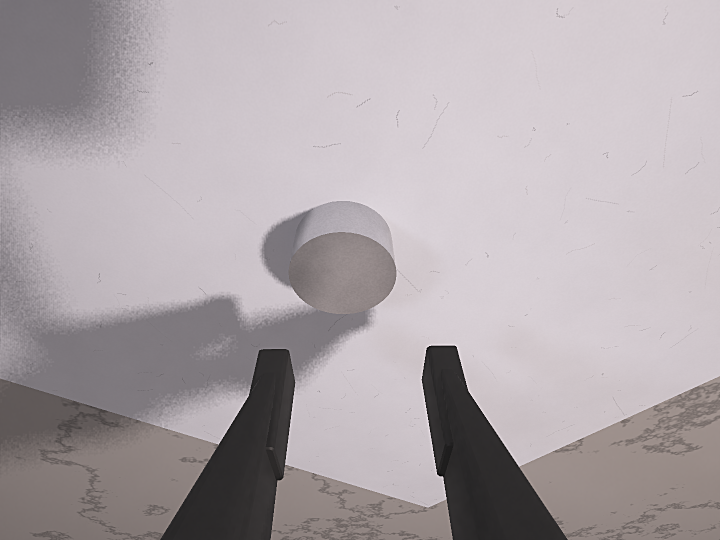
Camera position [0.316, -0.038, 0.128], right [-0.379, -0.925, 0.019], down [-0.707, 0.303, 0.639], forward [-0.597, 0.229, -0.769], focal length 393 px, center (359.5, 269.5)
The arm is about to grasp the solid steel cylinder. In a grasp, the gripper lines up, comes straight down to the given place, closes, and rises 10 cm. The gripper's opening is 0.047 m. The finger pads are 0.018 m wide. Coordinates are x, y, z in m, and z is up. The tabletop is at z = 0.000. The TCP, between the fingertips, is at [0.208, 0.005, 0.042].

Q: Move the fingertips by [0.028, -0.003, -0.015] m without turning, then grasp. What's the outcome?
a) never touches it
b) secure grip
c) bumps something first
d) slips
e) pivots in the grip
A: a

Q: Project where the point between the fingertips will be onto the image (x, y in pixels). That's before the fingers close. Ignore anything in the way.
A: [333, 280]

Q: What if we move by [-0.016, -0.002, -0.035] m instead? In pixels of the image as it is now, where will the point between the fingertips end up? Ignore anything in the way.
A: [375, 320]

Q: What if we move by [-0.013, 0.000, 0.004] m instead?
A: [372, 395]

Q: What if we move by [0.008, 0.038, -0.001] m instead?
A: [255, 376]

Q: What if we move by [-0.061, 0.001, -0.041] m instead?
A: [398, 366]
